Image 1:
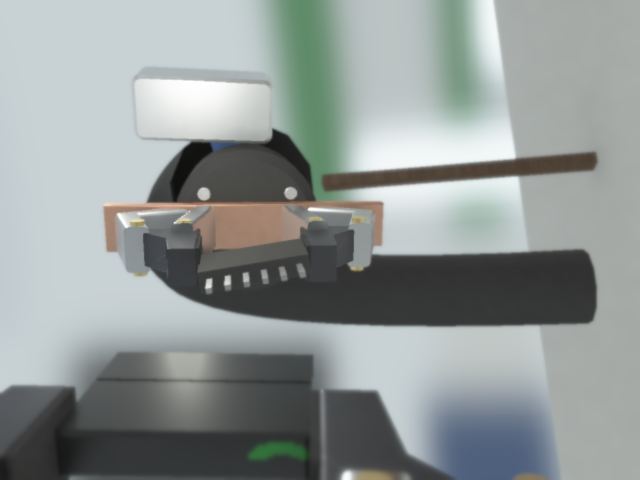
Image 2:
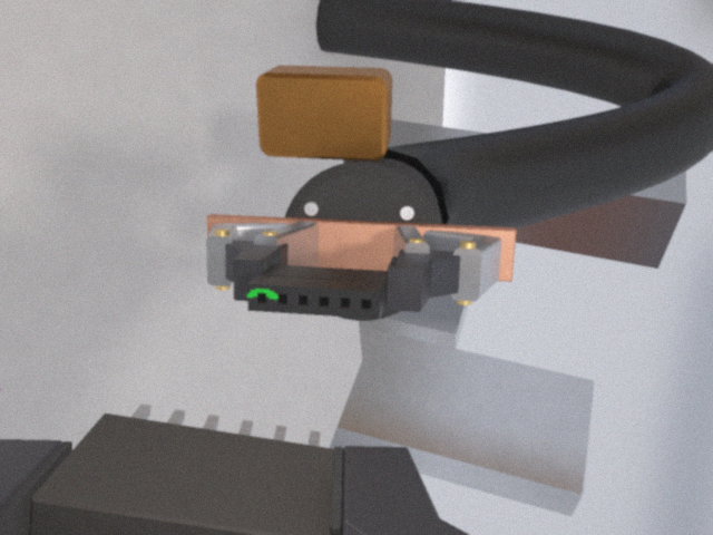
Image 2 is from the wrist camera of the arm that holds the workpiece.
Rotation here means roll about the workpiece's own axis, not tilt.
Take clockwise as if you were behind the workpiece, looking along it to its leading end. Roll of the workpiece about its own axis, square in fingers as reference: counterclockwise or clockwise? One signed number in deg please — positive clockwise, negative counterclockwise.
8

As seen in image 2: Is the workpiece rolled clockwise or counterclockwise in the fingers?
clockwise

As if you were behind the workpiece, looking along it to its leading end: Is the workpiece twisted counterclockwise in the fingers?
no

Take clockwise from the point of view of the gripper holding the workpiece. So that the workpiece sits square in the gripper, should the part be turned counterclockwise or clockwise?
counterclockwise
